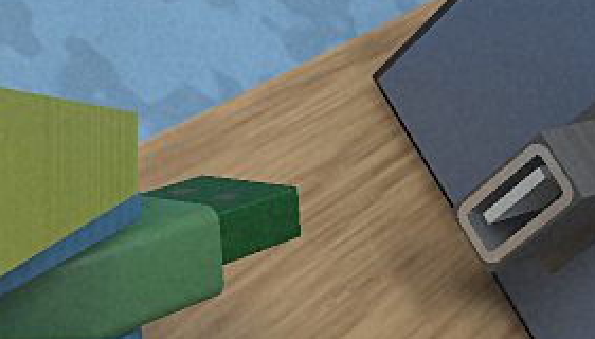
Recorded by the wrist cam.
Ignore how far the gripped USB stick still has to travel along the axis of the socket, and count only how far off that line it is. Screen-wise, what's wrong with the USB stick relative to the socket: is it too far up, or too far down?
It's too far up on the screen.

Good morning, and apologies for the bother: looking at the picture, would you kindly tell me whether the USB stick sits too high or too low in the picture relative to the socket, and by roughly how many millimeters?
Too high, by 6.7 mm

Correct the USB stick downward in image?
Yes

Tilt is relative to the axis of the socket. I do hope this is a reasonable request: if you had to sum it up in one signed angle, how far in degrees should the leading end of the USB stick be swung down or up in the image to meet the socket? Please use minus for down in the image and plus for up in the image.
-3.6°

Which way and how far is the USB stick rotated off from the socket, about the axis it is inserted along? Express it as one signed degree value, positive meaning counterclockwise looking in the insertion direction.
-37.9°

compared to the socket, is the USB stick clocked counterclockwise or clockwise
clockwise

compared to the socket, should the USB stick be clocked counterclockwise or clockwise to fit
counterclockwise

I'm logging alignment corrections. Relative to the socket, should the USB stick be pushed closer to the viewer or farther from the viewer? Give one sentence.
It should be pushed closer to the viewer.

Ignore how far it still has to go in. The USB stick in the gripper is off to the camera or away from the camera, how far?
Away from the camera, 1.6 mm.

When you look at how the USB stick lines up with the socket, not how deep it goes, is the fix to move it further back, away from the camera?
No
